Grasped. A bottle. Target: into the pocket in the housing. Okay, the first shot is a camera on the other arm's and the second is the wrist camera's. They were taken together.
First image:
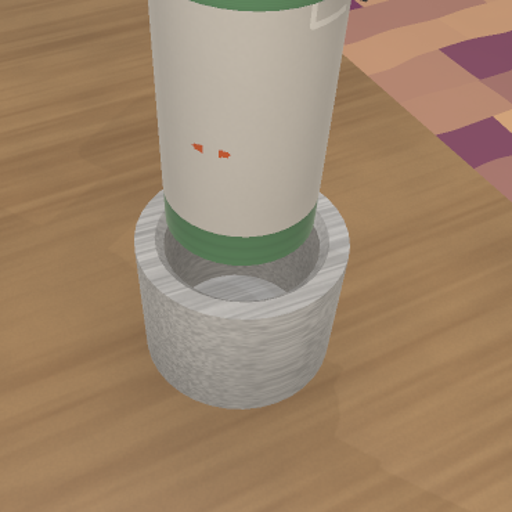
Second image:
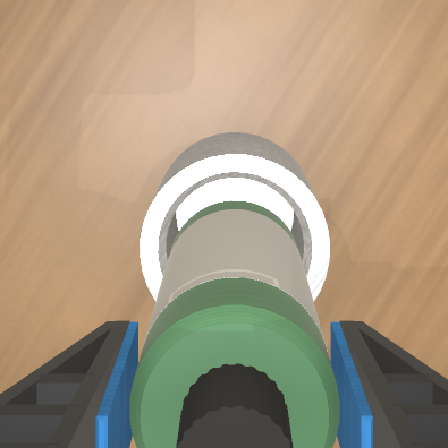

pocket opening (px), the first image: [242, 235]
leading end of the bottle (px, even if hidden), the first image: [239, 217]
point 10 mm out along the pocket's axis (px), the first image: [243, 203]
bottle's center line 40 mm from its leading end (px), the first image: [246, 51]
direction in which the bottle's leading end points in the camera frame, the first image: [-0.03, 0.61, 0.79]
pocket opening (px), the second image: [235, 248]
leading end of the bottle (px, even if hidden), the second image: [234, 263]
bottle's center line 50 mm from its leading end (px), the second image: [234, 357]
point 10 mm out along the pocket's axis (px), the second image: [235, 261]
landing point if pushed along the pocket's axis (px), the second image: [234, 254]
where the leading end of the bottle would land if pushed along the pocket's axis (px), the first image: [238, 239]
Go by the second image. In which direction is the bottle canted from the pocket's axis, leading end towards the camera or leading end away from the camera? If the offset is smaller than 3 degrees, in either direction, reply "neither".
neither
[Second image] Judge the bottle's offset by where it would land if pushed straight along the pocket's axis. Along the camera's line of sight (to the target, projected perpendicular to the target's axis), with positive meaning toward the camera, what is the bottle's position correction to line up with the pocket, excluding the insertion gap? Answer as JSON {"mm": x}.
{"mm": 1.5}
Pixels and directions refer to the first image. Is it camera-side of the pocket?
Yes.
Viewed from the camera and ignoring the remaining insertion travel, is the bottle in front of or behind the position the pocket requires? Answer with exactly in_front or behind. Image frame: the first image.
in_front
